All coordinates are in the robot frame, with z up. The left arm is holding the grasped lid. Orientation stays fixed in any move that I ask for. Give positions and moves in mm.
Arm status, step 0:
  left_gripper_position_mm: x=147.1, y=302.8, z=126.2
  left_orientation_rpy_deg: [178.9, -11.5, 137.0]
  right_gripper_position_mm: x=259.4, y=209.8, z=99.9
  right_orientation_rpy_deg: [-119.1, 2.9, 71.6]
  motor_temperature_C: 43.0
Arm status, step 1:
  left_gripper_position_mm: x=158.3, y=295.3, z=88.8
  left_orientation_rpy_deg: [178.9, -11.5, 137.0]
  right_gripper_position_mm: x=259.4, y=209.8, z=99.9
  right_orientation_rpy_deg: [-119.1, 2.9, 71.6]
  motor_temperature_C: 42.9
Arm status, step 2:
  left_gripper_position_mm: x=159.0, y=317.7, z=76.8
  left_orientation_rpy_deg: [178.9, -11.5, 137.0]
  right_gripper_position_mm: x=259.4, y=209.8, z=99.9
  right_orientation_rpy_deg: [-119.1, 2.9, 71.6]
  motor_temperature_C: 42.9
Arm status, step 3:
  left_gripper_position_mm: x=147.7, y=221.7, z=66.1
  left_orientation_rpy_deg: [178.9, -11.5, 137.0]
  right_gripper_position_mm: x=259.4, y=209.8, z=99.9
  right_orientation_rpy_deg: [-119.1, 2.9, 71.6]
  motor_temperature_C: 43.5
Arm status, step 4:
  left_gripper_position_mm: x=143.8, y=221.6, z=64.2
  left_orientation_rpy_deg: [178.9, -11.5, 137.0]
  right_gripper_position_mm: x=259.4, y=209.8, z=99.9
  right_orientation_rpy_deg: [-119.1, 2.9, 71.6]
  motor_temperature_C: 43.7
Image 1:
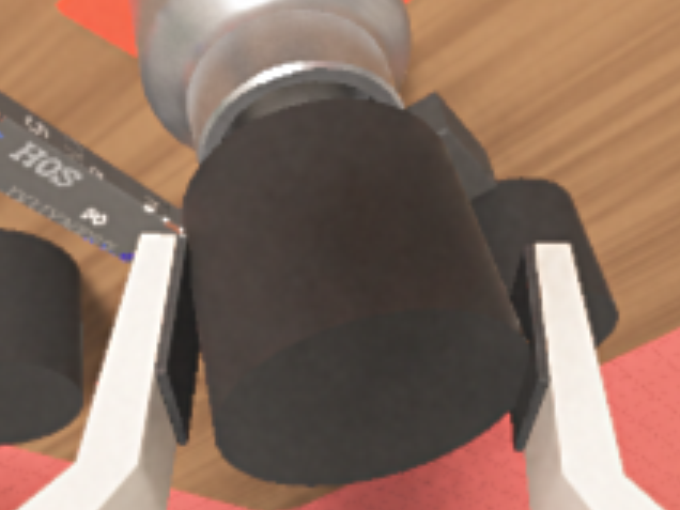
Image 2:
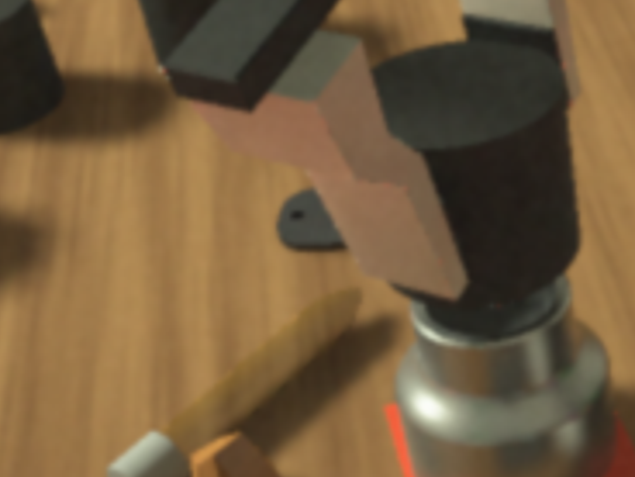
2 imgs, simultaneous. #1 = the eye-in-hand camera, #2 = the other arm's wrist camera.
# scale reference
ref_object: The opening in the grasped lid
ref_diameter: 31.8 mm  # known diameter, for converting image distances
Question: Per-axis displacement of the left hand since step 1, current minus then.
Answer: x=-14.5, y=-73.7, z=-24.6
